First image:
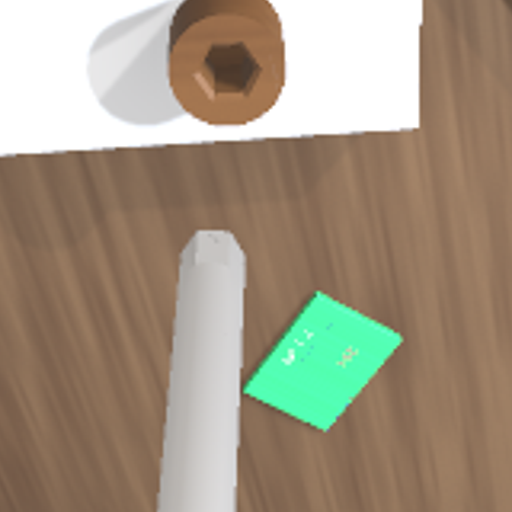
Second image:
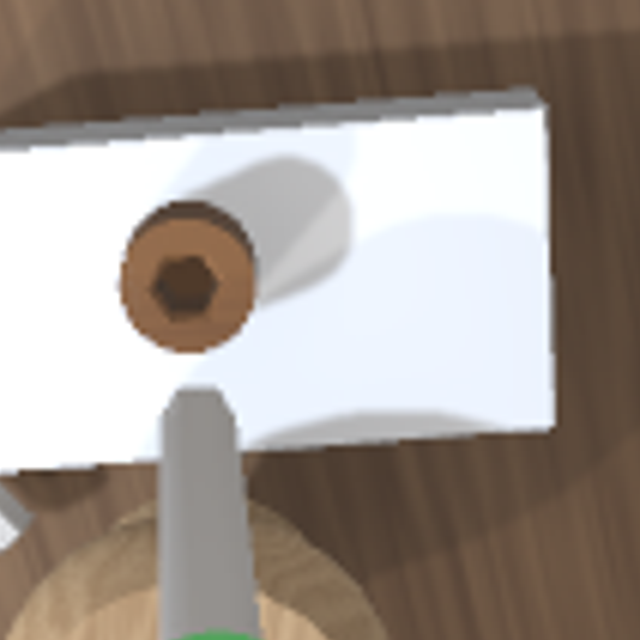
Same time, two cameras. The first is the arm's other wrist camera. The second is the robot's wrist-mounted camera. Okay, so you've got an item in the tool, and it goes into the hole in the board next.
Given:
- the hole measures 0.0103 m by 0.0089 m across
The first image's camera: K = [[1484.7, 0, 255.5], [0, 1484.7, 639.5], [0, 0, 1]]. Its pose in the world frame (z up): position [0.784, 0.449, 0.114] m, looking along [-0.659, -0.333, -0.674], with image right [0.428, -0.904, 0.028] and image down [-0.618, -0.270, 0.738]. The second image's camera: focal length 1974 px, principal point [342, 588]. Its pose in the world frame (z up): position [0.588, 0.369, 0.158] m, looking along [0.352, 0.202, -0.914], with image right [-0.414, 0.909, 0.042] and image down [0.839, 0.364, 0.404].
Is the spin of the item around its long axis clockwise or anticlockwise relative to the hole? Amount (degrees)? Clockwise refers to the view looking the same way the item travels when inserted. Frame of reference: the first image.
Clockwise, 6°
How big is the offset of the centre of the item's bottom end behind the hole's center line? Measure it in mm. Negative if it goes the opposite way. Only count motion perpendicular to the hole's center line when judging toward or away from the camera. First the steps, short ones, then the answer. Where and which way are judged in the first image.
The first image: leading end at [213, 252], hole at [227, 72]
The second image: leading end at [197, 416], hole at [187, 287]
Let g be the gap along the axis, d the offset away from the first image's camera, and s the offset to the right in the first image
s ≈ -3.0 mm
In the first image it looks 25.8 mm out along the axis: 0.45 g + 0.89 d + 0.01 s = 25.8
In the second image it looks 16.1 mm out along the axis: 0.26 g - 0.95 d + 0.15 s = 16.1
Solving: g = 59.6 mm, d = -1.1 mm
Answer: -1.1
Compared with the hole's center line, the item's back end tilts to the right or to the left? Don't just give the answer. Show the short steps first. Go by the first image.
Leading end at [213, 252]
50 mm back along its center line: [199, 468]
If it were straight, that would be at [216, 467]
The difference has a component of 17.6 px to the left
At about 7.64 px/mm, that's 17.6 / 7.64 = 2.3 mm
Its back end leans asin(2.3 / 50) = 3° that way, so its leading end points to the right
Answer: Left
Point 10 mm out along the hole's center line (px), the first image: [228, 99]
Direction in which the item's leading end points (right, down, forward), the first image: [0.02, -0.74, 0.67]
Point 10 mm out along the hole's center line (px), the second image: [185, 304]
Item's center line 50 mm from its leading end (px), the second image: [207, 568]
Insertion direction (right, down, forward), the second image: [-0.04, -0.40, 0.91]
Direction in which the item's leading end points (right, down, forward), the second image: [-0.09, -0.40, 0.91]
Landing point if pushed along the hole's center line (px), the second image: [207, 292]
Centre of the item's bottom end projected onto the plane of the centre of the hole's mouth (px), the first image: [210, 68]
